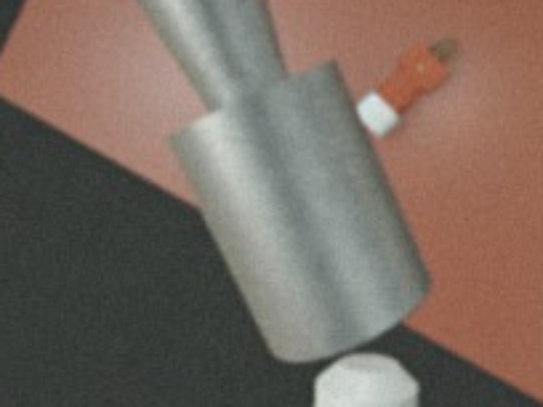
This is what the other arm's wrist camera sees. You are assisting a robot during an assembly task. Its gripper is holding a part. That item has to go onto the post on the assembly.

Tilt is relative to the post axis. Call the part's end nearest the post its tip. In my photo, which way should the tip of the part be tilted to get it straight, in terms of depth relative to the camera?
Toward the camera
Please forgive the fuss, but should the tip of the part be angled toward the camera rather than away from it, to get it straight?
Yes
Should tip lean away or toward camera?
toward
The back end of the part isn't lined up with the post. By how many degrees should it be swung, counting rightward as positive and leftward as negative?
+26°
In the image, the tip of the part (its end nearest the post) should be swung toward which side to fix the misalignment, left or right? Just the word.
left
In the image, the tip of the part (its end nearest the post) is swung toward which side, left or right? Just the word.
right
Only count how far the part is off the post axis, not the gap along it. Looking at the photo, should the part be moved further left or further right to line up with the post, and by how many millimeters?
Further right, 1.4 mm
